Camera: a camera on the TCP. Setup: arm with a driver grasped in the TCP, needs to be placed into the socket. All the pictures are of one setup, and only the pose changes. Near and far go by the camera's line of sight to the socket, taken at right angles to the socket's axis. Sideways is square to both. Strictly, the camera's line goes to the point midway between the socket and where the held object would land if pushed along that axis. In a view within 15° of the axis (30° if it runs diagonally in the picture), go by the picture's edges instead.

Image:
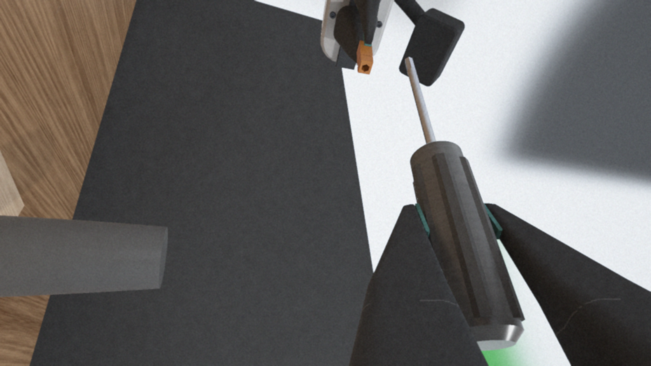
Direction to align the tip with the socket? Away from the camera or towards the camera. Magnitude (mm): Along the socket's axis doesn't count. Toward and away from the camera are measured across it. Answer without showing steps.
0.4 mm away
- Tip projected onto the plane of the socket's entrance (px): [407, 57]
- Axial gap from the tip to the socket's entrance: 2.3 mm

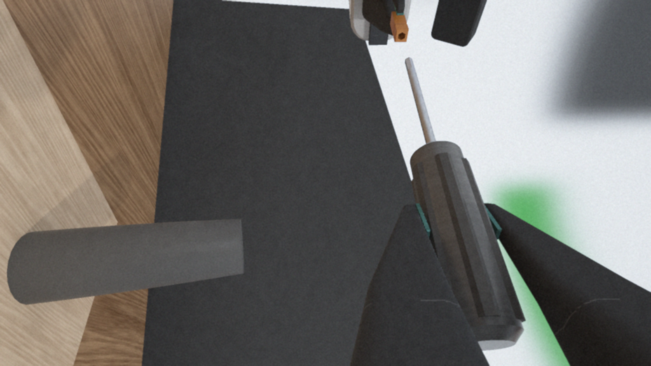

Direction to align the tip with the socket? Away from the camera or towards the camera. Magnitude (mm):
0.0 mm
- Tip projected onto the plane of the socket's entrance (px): [401, 36]
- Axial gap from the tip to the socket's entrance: 24.8 mm

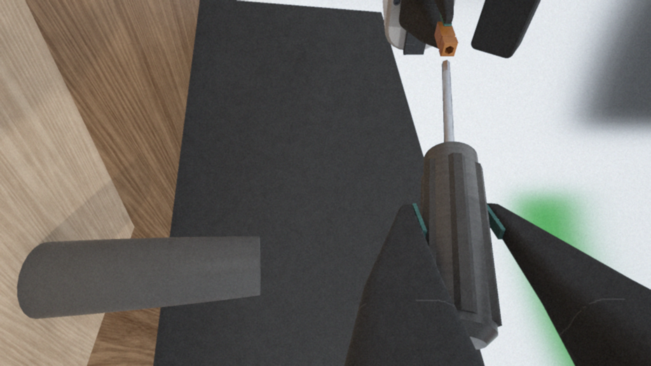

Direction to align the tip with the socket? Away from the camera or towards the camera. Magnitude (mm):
6.1 mm towards
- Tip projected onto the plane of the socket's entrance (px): [445, 62]
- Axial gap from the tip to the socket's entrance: 0.6 mm

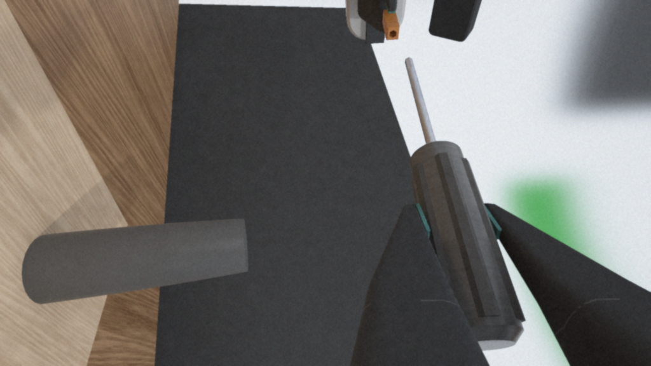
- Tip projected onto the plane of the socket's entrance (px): [400, 33]
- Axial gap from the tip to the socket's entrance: 28.3 mm

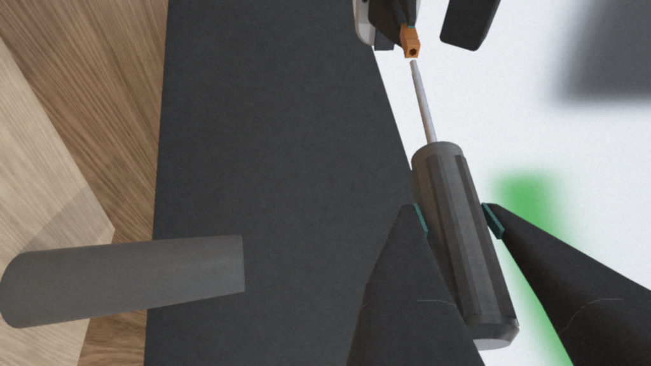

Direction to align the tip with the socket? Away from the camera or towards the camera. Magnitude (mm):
2.7 mm towards
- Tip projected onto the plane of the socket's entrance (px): [411, 57]
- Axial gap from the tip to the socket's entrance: 5.0 mm

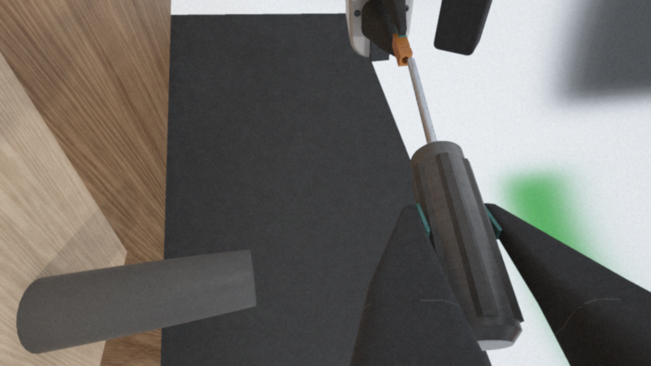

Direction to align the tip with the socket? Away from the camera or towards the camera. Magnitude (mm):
2.6 mm away
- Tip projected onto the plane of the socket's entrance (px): [408, 54]
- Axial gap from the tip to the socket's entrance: 5.7 mm

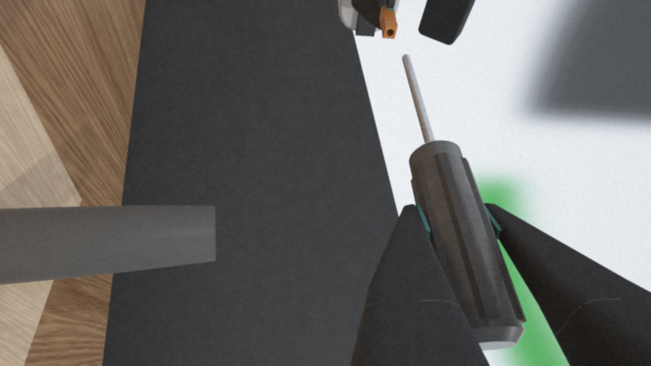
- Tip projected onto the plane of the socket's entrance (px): [400, 32]
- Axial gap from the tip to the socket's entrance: 23.2 mm
